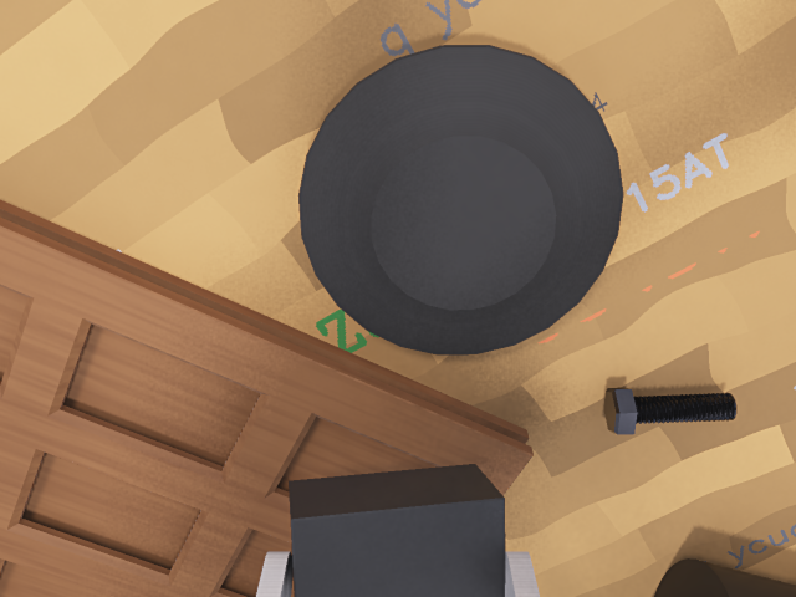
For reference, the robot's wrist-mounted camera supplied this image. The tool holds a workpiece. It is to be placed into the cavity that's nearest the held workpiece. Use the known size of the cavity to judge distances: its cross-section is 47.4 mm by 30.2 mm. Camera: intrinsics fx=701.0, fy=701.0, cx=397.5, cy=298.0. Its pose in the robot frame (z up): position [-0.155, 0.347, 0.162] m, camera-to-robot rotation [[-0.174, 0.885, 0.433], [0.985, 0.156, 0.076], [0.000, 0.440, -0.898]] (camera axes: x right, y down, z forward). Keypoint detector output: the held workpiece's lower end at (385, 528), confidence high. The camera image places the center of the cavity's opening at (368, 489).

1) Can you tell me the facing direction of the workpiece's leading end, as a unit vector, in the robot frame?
[0.37, -0.11, -0.92]

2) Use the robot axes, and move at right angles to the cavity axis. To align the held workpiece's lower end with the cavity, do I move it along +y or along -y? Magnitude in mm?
3 mm -y

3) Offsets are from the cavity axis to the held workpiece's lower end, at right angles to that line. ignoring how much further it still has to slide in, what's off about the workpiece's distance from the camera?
it's too close

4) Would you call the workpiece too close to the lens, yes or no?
Yes

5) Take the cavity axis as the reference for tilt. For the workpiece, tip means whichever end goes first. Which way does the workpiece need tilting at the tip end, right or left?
Right

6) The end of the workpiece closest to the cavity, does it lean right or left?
It leans left.

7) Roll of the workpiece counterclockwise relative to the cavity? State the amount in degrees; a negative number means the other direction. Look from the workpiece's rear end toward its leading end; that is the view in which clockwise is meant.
27

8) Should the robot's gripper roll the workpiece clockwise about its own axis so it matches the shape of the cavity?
yes

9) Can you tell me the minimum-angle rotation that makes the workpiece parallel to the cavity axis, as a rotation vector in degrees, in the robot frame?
[7, 22, 0]

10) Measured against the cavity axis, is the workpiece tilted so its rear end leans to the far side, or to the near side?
near side

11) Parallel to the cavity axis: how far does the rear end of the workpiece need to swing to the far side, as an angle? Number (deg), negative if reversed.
21

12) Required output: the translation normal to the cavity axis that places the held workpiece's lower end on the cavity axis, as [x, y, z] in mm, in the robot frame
[11.6, -3.5, 0.0]

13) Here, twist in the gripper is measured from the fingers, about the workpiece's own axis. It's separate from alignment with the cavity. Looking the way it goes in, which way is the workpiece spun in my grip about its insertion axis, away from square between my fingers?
Counterclockwise

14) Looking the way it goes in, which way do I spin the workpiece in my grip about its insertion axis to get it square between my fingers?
Clockwise
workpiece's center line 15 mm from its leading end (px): (396, 556)
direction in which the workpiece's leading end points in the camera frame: [-0.17, -0.09, 0.98]
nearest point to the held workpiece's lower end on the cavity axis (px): (364, 560)
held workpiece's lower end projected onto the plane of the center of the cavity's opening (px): (387, 459)
